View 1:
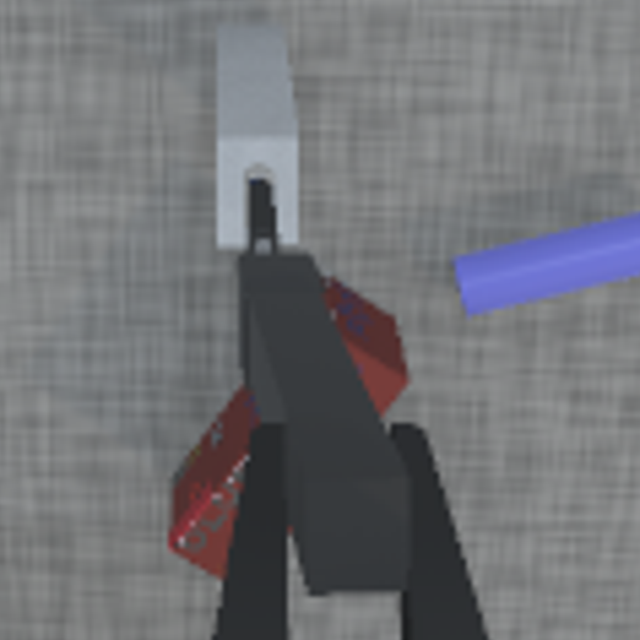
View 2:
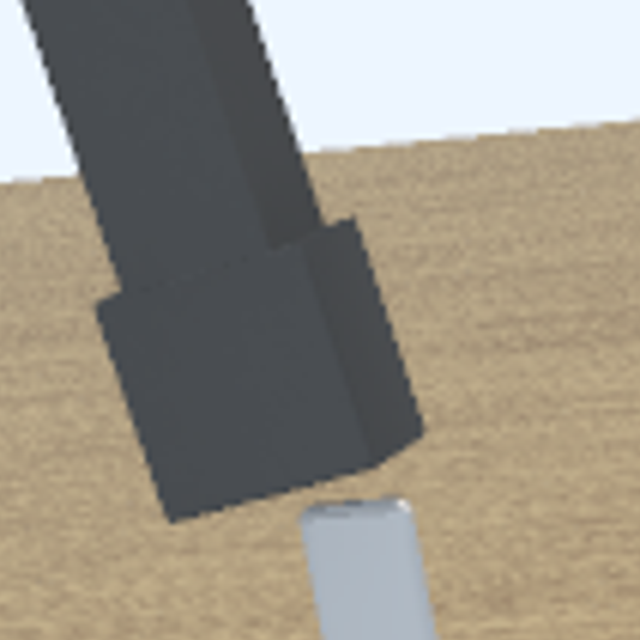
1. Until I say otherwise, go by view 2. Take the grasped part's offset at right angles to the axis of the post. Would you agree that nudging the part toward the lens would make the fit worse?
No

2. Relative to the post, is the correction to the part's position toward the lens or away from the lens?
Toward the lens

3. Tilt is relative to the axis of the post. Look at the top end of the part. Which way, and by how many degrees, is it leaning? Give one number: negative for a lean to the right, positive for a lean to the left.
+7°

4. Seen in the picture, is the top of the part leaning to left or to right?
left

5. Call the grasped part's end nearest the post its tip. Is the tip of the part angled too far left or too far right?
Too far right

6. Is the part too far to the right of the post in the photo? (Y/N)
N

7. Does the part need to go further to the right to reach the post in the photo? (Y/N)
Y

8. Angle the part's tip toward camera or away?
away

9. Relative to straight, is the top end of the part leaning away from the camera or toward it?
It leans 7 degrees away from the camera.
